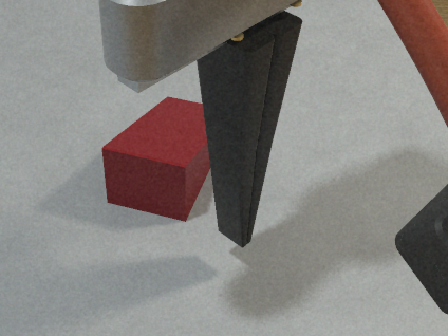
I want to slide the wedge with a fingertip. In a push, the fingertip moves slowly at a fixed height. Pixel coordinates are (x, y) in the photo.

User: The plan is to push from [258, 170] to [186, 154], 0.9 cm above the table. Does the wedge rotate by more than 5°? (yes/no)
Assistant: yes
